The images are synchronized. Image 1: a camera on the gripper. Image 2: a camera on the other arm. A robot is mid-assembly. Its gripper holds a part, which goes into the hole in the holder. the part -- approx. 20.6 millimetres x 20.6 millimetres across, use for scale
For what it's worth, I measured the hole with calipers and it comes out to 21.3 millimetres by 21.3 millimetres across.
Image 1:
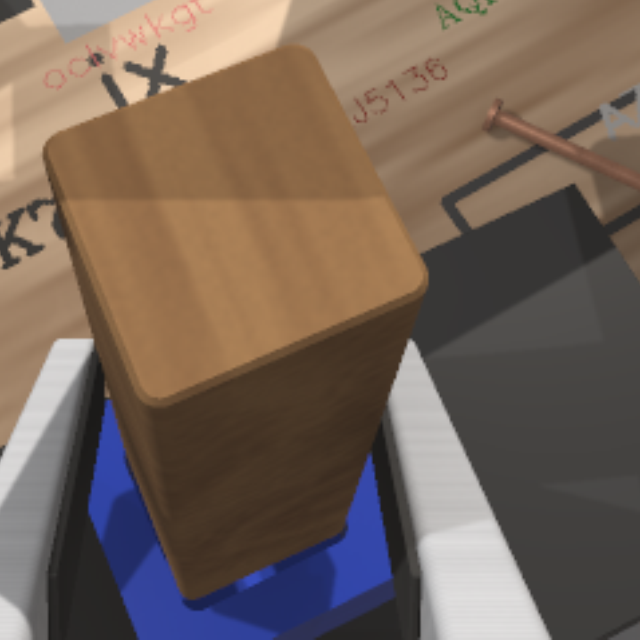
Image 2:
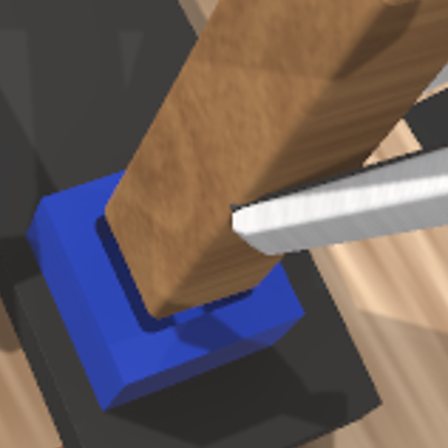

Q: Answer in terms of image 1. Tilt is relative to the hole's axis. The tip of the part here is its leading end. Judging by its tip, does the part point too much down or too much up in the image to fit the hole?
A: up
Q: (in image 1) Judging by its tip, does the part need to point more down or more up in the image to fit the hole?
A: down
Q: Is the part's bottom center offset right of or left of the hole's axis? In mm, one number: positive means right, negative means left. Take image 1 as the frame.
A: 0.0
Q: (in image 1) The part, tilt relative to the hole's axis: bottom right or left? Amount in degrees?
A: left, 2°
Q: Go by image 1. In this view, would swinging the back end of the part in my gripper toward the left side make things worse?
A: No
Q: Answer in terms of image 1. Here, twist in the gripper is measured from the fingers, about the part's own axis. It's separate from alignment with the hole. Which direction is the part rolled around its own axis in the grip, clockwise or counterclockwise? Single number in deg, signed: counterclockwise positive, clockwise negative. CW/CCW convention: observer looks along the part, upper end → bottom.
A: 23
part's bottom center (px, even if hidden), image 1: (232, 481)
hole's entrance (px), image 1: (234, 491)
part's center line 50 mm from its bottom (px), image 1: (231, 359)
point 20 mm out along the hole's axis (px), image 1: (226, 446)
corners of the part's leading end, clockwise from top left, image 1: (123, 437), (274, 372), (344, 527), (186, 599)
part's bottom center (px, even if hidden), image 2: (182, 246)
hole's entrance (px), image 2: (174, 256)
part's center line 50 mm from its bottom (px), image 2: (298, 80)
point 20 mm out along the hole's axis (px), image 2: (210, 205)
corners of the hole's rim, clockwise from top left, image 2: (90, 219), (203, 180), (258, 293), (144, 337)
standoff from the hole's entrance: 4.4 mm
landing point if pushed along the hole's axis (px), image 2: (174, 256)
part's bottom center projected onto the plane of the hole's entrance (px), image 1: (233, 491)
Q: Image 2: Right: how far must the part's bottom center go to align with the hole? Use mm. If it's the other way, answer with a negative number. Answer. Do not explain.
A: 0.0
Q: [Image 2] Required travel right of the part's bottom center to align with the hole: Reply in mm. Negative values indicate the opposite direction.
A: 0.0
